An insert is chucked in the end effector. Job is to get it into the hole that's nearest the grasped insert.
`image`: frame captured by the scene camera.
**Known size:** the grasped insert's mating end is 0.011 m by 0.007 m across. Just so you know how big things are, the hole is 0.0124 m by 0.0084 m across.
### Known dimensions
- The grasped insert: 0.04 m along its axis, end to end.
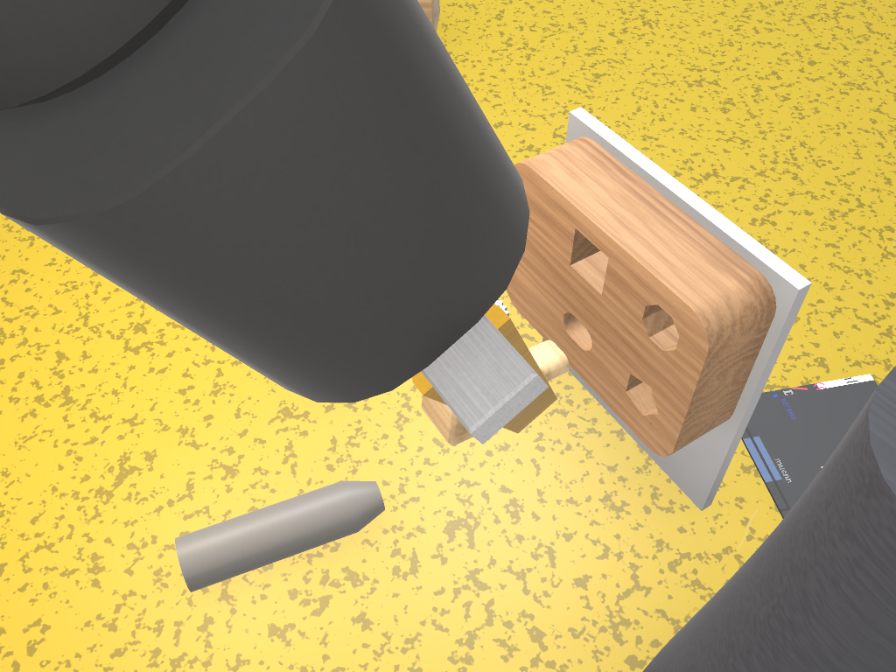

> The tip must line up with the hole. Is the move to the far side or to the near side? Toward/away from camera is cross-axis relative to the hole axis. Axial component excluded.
Near side
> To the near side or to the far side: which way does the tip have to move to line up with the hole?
Near side
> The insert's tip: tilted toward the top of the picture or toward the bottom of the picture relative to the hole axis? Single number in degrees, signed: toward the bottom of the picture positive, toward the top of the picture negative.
4
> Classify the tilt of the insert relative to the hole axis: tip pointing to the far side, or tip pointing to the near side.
Far side
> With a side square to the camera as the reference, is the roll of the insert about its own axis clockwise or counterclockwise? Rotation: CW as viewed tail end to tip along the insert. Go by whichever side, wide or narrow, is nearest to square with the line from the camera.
Counterclockwise
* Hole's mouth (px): (577, 331)
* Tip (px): (556, 356)
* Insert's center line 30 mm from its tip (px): (467, 395)
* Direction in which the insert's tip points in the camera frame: [0.84, -0.33, 0.43]
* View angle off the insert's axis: 58°
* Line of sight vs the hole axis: 62°
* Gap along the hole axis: 6 mm
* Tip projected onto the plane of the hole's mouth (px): (574, 347)
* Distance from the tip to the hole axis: 7 mm
